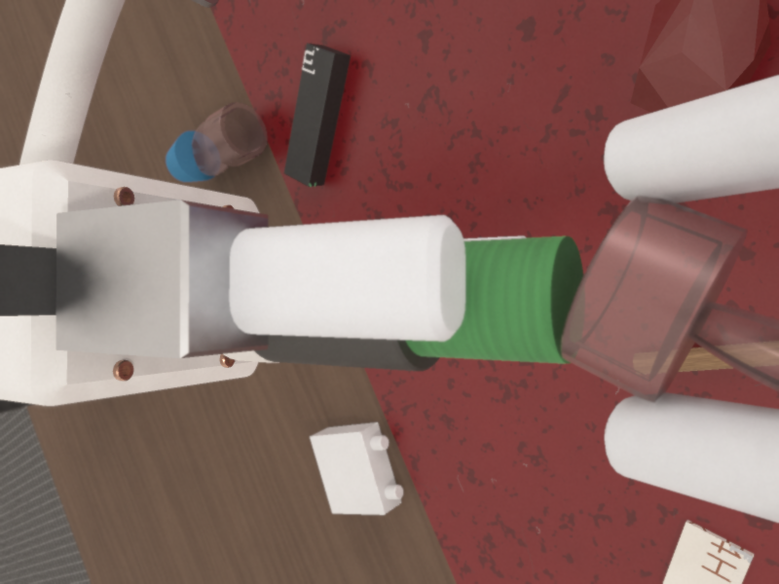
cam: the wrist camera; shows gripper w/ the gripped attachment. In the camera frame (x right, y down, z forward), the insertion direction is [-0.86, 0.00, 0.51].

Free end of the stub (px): x=569, y=299
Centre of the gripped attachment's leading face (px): x=605, y=278
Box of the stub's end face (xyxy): [550, 236, 585, 363]
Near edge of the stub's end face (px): x=550, y=300
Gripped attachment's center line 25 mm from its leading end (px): x=760, y=346
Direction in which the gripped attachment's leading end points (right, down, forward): [-0.78, -0.42, 0.46]
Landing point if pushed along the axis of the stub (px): x=563, y=278
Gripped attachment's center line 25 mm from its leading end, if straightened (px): x=778, y=275
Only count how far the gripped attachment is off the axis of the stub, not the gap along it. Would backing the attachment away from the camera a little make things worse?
No
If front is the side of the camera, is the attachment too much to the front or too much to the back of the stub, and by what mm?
Too much to the front, 3.8 mm.
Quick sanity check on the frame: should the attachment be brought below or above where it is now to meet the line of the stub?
Below
